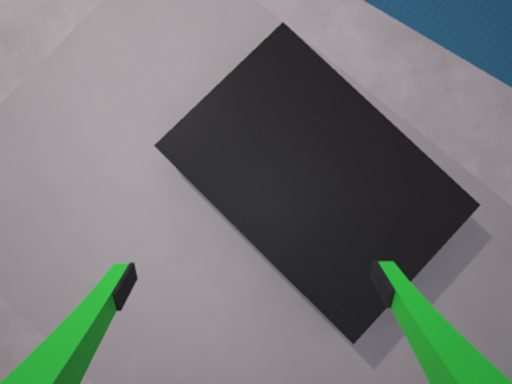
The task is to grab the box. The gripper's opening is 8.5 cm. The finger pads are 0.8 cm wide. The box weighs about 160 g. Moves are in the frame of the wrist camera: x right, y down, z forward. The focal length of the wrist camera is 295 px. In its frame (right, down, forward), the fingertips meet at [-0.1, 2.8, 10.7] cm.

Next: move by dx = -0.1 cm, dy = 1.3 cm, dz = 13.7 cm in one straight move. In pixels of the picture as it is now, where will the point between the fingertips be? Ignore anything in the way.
[253, 241]

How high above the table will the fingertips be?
-1.9 cm

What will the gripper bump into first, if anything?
The box

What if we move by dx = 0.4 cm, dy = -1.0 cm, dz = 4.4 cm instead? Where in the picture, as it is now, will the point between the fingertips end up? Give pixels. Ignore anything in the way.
[261, 228]

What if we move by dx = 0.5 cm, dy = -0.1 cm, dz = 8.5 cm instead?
[263, 233]

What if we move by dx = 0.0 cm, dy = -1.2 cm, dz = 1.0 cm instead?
[254, 232]

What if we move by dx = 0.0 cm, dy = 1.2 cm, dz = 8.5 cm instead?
[254, 254]

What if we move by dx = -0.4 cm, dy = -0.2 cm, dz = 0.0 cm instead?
[242, 262]

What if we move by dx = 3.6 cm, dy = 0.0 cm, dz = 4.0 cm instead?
[327, 248]

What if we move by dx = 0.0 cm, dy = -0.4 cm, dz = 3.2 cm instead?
[254, 243]

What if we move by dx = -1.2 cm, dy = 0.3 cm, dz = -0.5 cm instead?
[218, 280]
